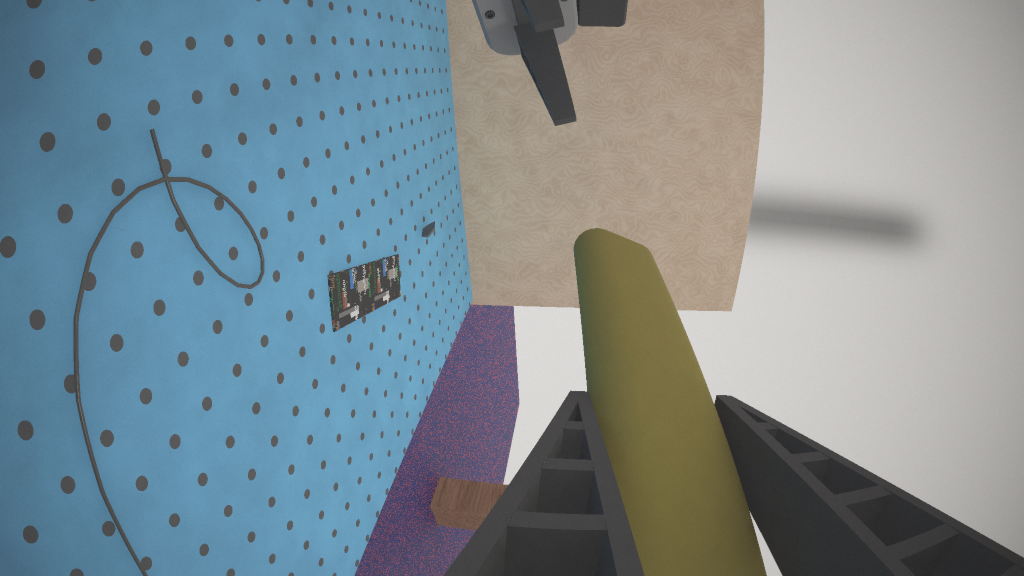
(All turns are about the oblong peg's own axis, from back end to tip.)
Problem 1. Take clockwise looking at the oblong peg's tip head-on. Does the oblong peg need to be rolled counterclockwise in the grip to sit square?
No

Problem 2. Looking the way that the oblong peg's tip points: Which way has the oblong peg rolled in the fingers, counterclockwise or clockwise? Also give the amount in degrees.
Clockwise, 18°

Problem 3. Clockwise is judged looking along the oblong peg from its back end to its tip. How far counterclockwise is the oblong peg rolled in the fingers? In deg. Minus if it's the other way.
-18
